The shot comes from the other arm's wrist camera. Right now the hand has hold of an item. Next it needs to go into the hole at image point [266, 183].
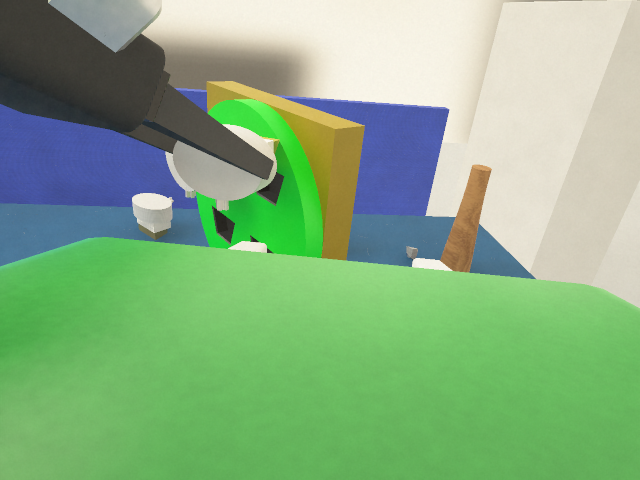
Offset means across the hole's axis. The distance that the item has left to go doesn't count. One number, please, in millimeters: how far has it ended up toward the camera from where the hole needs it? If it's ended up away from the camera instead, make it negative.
+7.1 mm
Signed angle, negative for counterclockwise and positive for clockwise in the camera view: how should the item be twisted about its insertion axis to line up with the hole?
3°
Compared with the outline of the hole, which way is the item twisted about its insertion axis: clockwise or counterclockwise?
It's twisted counterclockwise.
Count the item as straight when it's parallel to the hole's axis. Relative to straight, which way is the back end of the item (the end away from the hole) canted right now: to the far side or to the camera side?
Camera side
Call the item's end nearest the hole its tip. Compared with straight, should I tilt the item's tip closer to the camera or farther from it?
Closer to the camera.
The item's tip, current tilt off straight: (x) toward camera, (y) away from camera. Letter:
y
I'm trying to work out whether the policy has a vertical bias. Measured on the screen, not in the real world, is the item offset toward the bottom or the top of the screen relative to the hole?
Top
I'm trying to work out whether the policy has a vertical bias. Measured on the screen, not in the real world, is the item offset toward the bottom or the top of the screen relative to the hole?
Top
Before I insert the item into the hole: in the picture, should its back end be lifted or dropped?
Lifted
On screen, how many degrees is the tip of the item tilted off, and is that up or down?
7°, up
